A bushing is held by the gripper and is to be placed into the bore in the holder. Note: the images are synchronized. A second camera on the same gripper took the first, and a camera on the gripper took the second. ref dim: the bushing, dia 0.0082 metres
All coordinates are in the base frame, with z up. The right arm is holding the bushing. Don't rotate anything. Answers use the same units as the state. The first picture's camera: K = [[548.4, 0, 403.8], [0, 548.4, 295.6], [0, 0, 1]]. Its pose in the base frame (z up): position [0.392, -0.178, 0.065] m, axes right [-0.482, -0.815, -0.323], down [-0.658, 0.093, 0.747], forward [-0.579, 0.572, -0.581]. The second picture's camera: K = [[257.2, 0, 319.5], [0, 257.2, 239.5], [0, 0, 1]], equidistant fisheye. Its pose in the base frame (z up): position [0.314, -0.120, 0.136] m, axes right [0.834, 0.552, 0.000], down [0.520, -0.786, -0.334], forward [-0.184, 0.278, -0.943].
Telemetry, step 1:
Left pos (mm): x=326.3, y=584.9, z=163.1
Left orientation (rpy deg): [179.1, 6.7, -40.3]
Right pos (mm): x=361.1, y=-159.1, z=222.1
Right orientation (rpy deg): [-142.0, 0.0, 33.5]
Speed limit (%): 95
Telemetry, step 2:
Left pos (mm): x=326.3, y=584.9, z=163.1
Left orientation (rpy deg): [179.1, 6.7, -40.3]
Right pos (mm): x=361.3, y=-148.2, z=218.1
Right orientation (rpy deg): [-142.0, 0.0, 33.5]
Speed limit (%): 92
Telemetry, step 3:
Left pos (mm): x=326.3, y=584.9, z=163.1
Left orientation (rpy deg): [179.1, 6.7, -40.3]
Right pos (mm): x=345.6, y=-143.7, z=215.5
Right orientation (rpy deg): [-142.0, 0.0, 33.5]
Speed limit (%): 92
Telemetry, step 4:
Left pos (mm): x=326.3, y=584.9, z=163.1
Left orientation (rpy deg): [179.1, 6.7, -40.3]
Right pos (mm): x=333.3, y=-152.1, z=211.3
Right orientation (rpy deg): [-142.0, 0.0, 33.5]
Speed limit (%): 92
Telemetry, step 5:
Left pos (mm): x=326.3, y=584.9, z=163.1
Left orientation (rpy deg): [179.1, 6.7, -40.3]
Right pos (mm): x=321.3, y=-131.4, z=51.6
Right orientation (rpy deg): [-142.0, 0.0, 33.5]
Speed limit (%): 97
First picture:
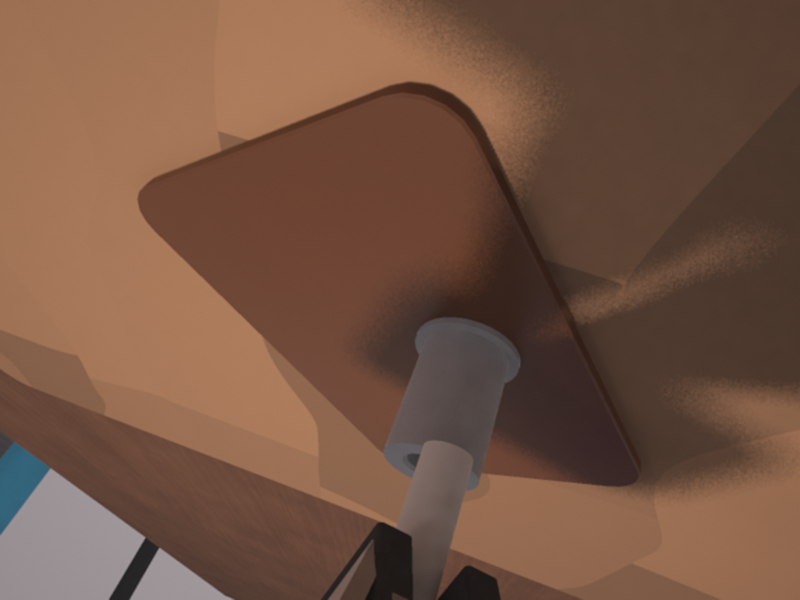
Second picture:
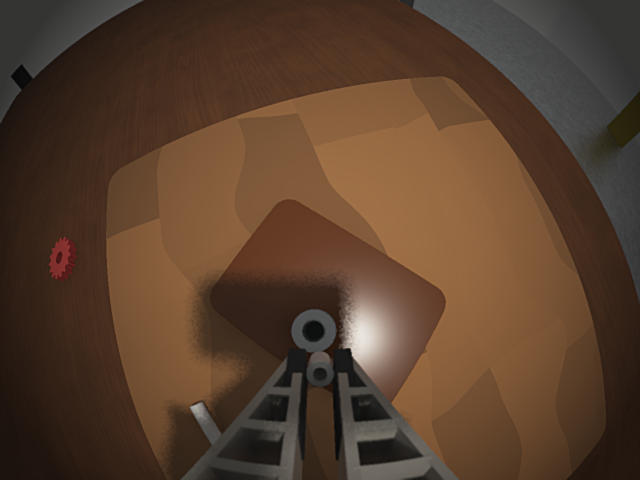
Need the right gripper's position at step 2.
x=361.3, y=-148.2, z=218.1

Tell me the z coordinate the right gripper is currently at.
51.6 mm

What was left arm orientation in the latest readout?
[179.1, 6.7, -40.3]

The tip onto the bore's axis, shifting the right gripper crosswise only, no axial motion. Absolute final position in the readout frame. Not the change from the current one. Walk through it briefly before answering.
Now at x=321.3, y=-131.4, z=51.6
Move by x=-9.1, y=8.8, z=0.0
x: 321.3 - 9.1 = 312.2
y: -131.4 + 8.8 = -122.6
z: 51.6 + 0.0 = 51.6
Answer: x=312.2, y=-122.6, z=51.6

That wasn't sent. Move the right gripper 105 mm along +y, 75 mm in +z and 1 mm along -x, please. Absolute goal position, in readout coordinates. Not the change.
x=320.3, y=-26.4, z=126.6
